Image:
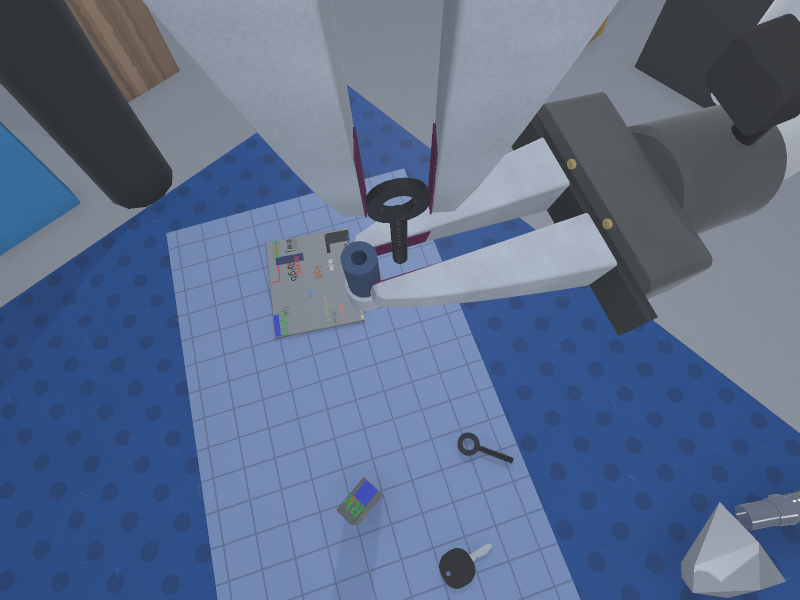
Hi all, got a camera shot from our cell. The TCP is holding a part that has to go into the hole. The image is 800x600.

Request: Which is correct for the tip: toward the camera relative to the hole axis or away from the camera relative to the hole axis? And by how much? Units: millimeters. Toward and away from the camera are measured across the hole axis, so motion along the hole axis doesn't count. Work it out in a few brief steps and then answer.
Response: Tip at (400,257), hole at (358,257)
Gap along the axis ≈ 0.2 mm
Pushed straight in, it lands at (400,257)
Its miss has a component of 5.2 px toward the camera
Scale that way ≈ 2.34 px/mm
Offset = 5.2 / 2.34 = 2.2 mm
So: 2.2 mm toward

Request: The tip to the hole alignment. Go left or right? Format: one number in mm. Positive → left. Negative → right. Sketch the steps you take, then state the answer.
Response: Tip at (400,257), hole at (358,257)
Gap along the axis ≈ 0.2 mm
Pushed straight in, it lands at (400,257)
Its miss has a component of 40.9 px right
Scale that way ≈ 2.57 px/mm
Offset = 40.9 / 2.57 = 15.9 mm
So: 15.9

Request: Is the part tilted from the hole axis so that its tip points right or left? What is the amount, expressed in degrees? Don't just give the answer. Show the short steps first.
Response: Tip at (400,257)
50 mm back along its center line: (397,185)
If it were straight, that would be at (397,185)
The difference has a component of 0.3 px left
At about 3.42 px/mm, that's 0.3 / 3.42 = 0.1 mm
Its tail end leans asin(0.1 / 50) = 0° that way
So: 0°
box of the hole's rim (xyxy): [350, 250, 367, 265]
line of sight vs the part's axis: 25°
